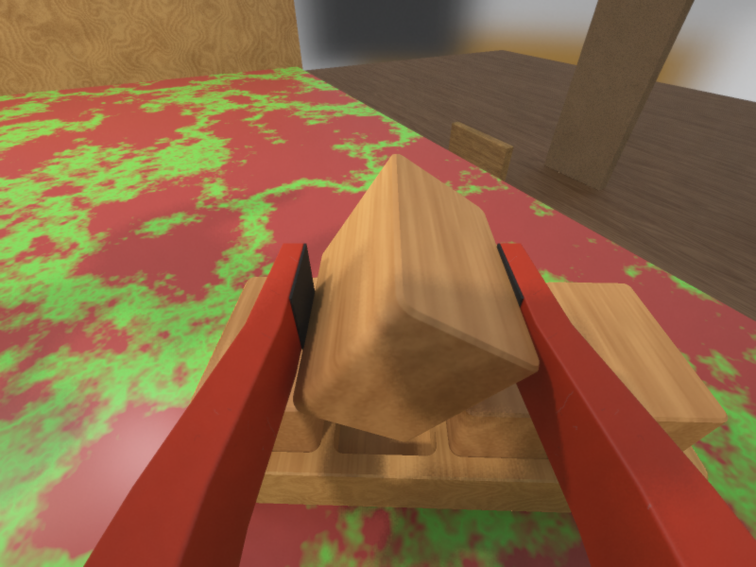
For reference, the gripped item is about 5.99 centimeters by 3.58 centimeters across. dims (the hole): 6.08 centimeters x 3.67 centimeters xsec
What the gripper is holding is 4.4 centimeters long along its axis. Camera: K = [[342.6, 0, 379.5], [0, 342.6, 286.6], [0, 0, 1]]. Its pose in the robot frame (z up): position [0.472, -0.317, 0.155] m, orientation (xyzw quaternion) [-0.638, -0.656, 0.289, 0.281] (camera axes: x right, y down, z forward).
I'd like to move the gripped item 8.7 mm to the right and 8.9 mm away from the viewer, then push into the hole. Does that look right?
Not yet. Tilt the gripped item's tail end 33° to the left and 4° away from the viewer, pivoting on its bottom. Then make that move, and slide it straight in.
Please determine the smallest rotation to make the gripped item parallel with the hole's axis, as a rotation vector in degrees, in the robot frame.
[33, -1, 0]
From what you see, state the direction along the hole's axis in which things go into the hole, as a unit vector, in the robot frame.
[0.00, 0.00, -1.00]
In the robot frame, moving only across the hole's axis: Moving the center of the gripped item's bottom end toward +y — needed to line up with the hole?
Yes
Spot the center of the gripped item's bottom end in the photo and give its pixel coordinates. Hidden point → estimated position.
[360, 335]
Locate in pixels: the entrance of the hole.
[385, 378]
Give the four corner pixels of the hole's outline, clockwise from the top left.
[348, 322], [425, 323], [437, 456], [331, 453]
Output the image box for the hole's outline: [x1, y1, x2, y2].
[331, 322, 437, 456]
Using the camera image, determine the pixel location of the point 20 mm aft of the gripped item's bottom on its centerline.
[397, 299]
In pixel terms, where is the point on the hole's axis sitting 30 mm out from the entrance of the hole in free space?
[386, 330]
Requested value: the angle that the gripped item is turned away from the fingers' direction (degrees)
88°
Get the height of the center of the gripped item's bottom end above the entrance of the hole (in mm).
38.8 mm
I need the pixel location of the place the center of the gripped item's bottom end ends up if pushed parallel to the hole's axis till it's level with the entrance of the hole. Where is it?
[364, 398]
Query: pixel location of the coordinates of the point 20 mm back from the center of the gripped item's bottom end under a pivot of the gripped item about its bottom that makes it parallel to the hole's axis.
[357, 288]
